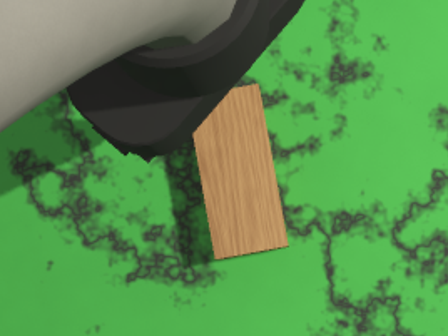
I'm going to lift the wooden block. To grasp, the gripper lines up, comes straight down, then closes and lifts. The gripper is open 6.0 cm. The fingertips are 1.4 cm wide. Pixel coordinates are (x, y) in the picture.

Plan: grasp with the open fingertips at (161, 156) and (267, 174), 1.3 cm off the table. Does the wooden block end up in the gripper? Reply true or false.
false
